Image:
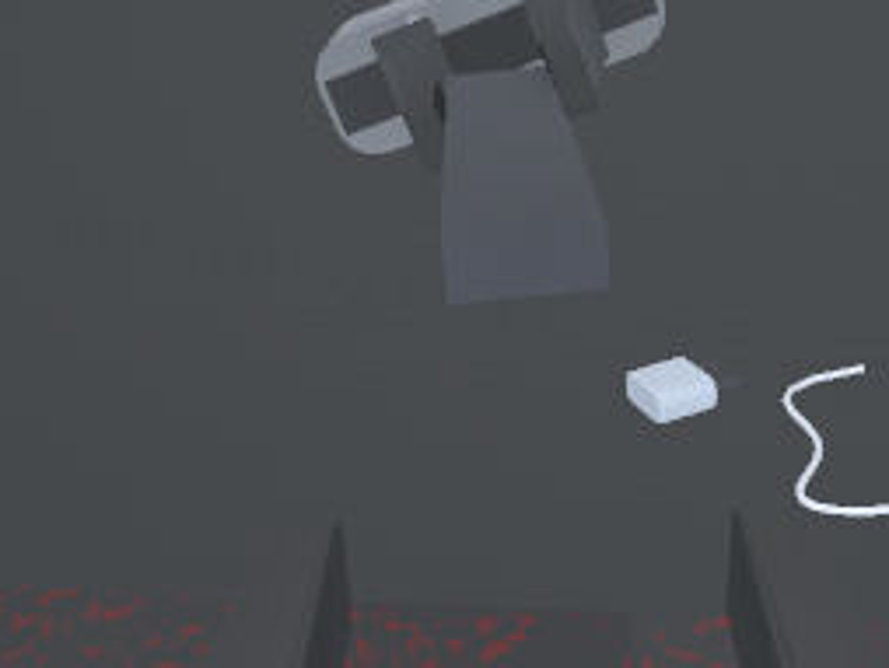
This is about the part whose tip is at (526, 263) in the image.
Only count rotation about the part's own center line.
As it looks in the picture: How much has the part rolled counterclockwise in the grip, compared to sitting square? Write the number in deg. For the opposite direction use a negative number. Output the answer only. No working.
-16
